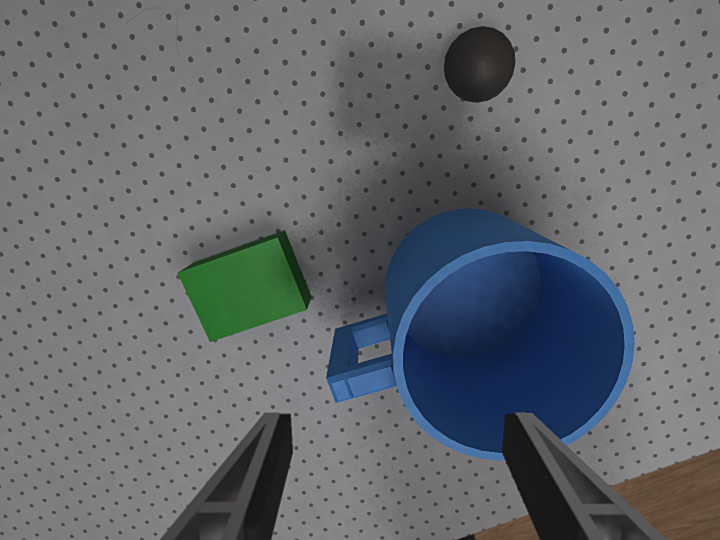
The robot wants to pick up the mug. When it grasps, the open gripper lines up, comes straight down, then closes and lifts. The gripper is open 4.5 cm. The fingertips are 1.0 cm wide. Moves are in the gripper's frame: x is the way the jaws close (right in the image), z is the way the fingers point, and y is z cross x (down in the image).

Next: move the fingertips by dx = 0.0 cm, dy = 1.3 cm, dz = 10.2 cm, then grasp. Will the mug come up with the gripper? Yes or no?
Yes

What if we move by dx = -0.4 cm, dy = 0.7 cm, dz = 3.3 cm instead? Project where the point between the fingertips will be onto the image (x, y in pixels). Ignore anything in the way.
(374, 384)
